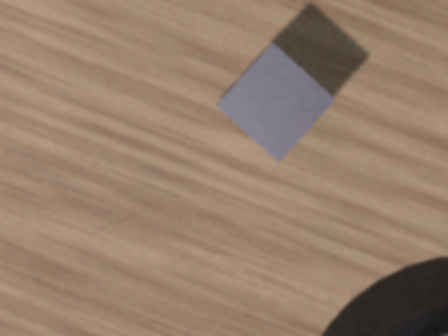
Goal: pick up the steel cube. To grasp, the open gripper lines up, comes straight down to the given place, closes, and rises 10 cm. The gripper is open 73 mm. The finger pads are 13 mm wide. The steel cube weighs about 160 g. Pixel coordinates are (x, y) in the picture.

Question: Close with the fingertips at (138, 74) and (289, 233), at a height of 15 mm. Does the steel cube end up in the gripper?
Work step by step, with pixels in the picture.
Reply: Way in: clear.
Between the pads: nothing. They close 6 mm to the side of it.
Answer: No
